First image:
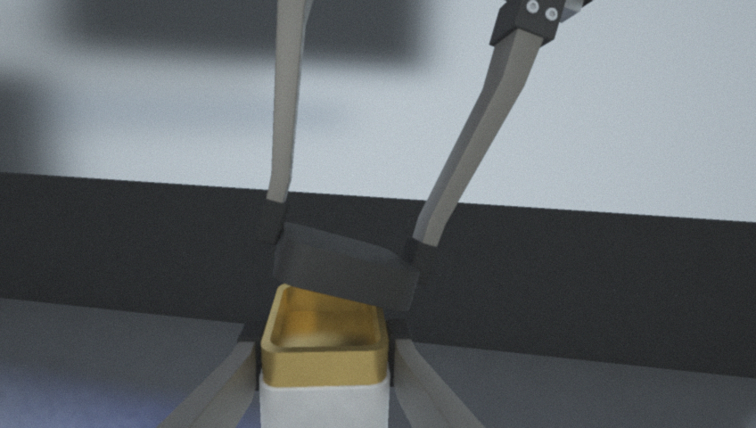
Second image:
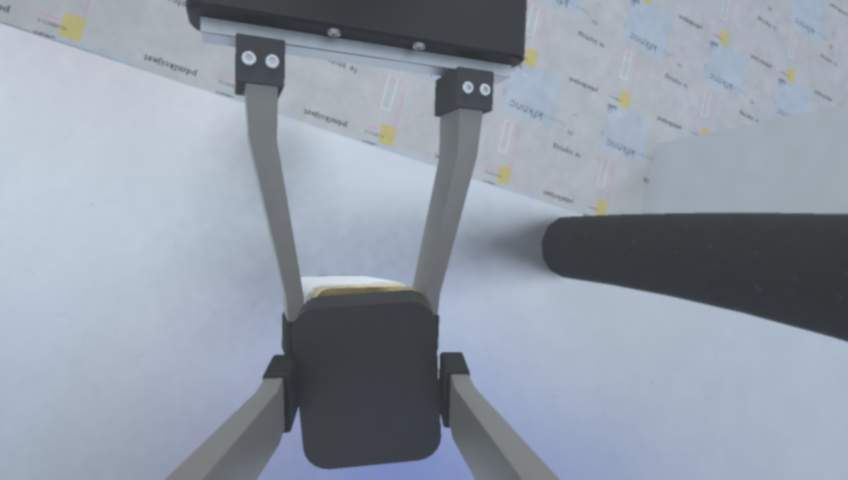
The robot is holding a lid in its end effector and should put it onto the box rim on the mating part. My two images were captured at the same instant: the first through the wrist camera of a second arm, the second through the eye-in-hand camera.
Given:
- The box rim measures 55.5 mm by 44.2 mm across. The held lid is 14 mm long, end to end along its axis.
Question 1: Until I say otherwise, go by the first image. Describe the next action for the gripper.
Swing the lid's tail end 15.7° to the left and 13.0° nearer to the camera, pivoting on its leading end. Twist it 5.7° clockwise, as seen from its tail end. Shift the lid 3.1 mm to the left and 2.2 mm nearer to the camera. Then push it straight on.
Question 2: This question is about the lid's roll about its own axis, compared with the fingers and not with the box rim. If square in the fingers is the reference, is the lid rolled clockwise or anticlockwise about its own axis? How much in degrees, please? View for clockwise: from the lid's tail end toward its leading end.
anticlockwise, 4.0°
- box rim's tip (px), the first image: (327, 311)
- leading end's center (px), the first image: (335, 278)
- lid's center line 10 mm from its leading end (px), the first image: (342, 254)
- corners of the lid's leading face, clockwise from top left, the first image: (274, 250), (378, 276), (415, 315), (272, 282)
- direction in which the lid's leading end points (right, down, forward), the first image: [-0.28, 0.96, 0.02]
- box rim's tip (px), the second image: (369, 356)
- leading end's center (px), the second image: (369, 369)
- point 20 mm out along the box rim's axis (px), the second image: (383, 366)
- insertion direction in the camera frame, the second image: [-0.37, 0.03, 0.93]
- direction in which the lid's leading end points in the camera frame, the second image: [-0.10, -0.19, 0.98]
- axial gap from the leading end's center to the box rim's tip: 13.1 mm
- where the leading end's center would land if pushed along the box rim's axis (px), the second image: (361, 362)
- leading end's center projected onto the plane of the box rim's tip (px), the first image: (335, 309)
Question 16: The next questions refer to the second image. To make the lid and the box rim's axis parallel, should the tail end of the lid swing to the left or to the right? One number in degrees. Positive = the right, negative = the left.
15.5
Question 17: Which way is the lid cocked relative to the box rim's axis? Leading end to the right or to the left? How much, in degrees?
right, 15.5°
